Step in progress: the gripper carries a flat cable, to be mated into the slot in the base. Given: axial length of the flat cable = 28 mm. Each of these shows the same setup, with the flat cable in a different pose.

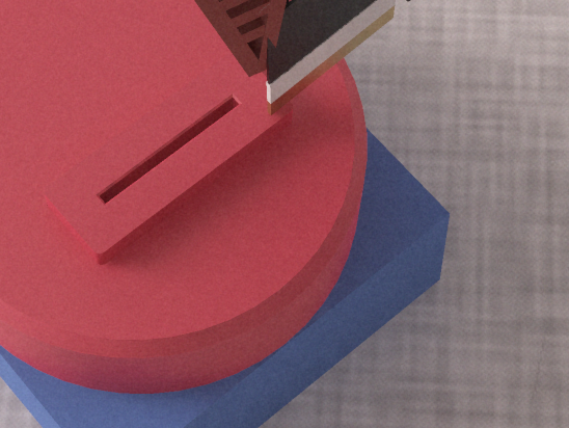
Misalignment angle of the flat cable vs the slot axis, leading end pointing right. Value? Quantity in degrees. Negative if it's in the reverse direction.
2

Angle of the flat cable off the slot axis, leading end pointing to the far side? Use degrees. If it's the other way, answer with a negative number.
3

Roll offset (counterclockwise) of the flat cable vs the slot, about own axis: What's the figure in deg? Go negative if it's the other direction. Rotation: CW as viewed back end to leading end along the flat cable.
1

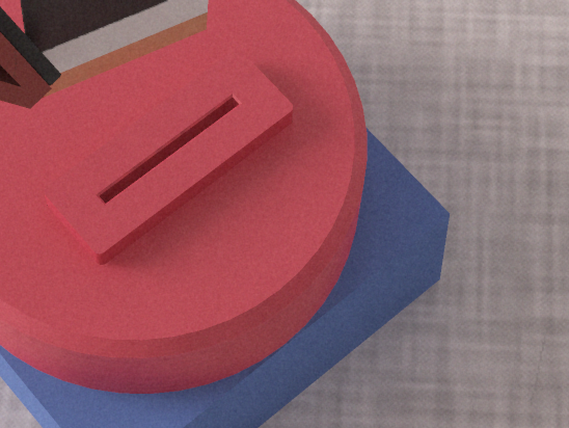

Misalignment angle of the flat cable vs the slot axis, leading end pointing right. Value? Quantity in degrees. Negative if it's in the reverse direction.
-3

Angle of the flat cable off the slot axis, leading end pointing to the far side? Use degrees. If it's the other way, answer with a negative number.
-2

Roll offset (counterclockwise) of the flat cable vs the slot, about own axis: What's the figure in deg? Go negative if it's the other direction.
-12
